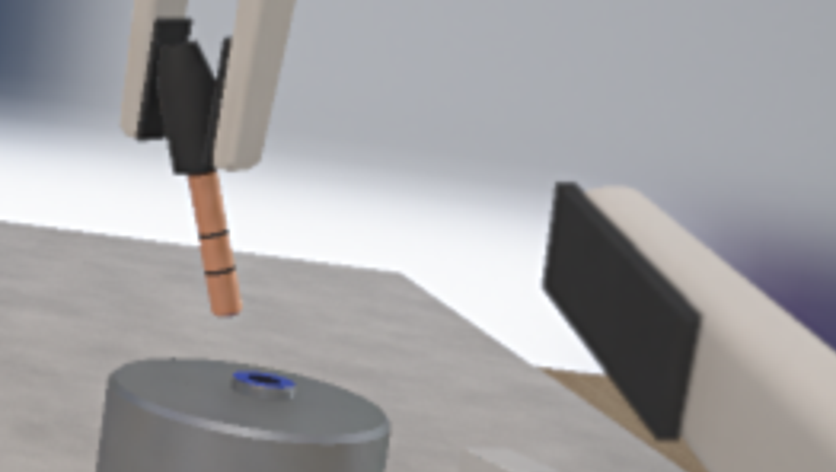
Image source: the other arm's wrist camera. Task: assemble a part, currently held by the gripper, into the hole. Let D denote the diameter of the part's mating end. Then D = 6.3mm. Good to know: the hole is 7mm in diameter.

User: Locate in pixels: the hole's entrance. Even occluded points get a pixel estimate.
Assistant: (264, 379)
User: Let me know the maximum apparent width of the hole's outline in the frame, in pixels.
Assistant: 35 px
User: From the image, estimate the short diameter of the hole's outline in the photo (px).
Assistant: 8 px
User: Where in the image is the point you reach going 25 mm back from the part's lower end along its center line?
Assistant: (205, 193)
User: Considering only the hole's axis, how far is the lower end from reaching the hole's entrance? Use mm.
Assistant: 12 mm
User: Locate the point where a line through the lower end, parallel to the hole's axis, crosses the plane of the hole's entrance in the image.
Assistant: (220, 372)
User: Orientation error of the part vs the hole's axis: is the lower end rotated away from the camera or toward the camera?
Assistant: Away
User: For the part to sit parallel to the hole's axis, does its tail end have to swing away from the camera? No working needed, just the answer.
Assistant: Yes
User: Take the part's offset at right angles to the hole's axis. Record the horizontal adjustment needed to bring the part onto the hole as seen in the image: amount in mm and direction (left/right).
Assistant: 9 mm right
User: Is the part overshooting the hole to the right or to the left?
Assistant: left
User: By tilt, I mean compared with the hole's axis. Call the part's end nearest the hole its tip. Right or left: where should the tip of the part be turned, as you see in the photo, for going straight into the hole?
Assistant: left
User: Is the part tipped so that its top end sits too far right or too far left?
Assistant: left
